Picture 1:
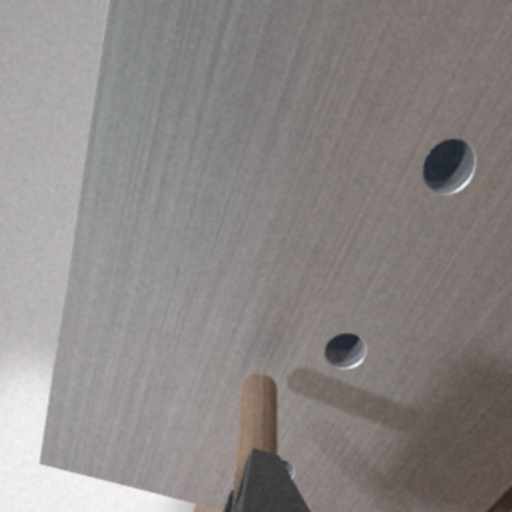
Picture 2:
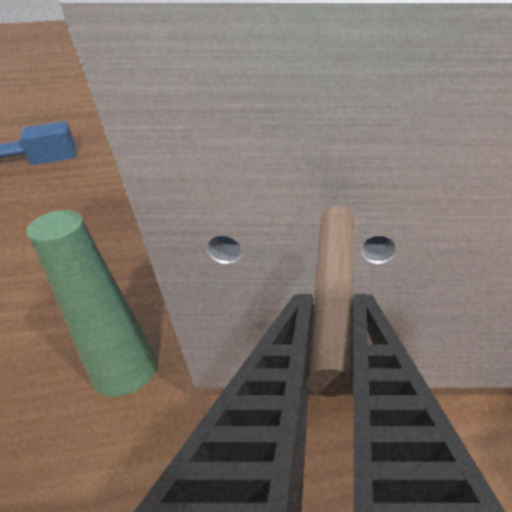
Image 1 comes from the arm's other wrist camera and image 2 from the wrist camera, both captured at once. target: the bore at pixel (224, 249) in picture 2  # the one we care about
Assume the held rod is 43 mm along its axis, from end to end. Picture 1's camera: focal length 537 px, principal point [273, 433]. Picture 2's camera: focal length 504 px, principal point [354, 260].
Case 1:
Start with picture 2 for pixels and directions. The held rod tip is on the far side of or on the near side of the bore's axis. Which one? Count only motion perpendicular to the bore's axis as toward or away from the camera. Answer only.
Near side
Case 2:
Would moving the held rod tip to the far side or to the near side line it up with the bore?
Far side
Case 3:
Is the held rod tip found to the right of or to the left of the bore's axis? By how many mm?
25 mm right
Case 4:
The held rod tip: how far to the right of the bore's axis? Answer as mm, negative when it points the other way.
25
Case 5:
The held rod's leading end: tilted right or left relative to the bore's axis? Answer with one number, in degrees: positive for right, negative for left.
0.0
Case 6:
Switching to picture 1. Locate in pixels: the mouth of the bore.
[277, 472]
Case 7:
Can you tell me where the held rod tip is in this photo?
[259, 388]
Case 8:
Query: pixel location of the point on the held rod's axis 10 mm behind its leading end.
[258, 419]
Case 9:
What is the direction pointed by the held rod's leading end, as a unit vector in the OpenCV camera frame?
[0.00, -0.66, 0.75]
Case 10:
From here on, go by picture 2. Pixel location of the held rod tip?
[337, 219]
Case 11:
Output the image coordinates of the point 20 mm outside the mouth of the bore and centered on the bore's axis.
[207, 306]
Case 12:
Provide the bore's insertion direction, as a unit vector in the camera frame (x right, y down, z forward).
[0.00, -0.66, 0.75]
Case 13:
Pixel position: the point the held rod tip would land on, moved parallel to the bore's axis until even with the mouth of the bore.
[338, 197]
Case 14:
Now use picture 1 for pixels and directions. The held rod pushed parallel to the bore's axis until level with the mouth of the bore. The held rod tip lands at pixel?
[260, 365]
